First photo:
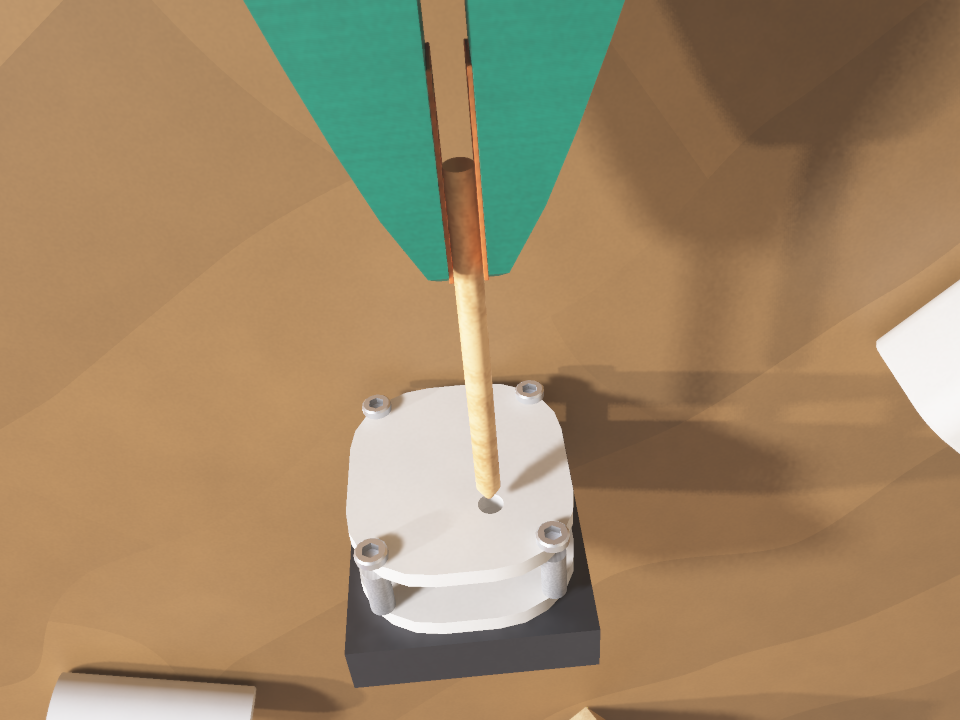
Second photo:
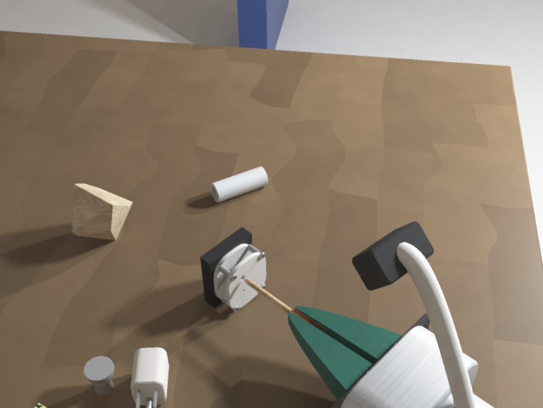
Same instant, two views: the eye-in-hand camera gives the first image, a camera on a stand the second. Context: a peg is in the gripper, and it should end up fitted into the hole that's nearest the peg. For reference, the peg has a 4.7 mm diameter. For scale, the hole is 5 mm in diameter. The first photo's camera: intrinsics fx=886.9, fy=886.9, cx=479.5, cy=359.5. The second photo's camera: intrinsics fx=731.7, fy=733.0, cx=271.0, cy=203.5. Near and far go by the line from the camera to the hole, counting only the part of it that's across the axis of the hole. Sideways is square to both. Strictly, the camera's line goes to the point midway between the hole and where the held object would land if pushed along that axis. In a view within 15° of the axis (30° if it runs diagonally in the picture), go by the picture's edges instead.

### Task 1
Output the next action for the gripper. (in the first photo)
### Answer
It's lined up and straight, so push it straight in.
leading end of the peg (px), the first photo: [489, 494]
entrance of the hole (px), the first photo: [490, 503]
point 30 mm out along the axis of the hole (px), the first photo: [479, 389]
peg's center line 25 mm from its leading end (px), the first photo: [480, 399]
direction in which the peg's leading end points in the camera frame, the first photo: [0.07, 0.77, 0.64]
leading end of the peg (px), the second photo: [245, 279]
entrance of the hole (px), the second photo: [242, 277]
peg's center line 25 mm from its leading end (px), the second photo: [266, 294]
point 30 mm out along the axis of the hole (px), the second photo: [268, 296]
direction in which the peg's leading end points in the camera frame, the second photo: [-0.73, -0.45, 0.52]
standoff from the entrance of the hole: 0.26 cm
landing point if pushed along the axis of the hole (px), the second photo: [242, 277]
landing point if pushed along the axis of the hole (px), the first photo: [490, 504]
